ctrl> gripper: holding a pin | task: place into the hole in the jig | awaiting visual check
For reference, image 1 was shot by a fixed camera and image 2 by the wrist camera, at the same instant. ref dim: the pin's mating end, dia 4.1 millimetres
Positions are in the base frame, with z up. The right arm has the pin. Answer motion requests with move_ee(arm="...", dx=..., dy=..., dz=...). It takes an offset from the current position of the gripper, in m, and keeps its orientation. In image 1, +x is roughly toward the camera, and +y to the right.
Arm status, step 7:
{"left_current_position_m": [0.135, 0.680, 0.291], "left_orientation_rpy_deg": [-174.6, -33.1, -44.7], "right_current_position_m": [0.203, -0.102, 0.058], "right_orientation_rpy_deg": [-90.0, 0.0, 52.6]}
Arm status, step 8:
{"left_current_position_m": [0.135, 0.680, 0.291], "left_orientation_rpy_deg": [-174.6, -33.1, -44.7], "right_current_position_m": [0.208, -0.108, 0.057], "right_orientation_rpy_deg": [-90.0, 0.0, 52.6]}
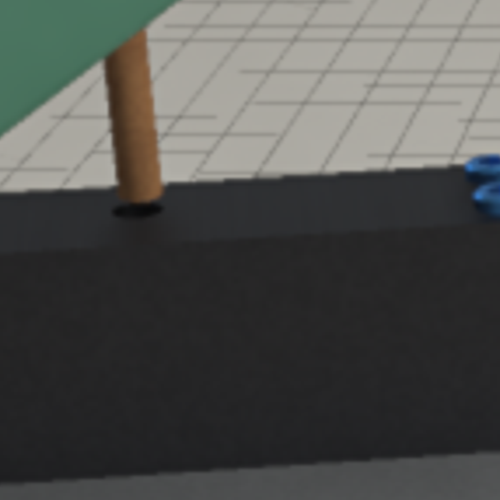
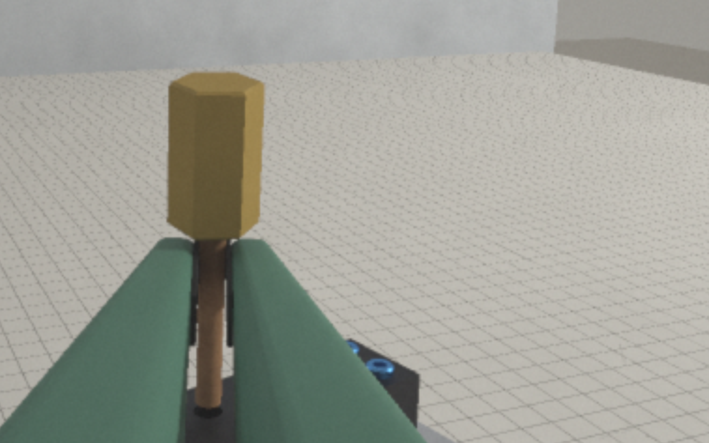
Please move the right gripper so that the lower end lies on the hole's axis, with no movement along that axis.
move_ee(arm="right", dx=0.000, dy=0.000, dz=0.000)

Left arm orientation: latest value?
[-174.6, -33.1, -44.7]
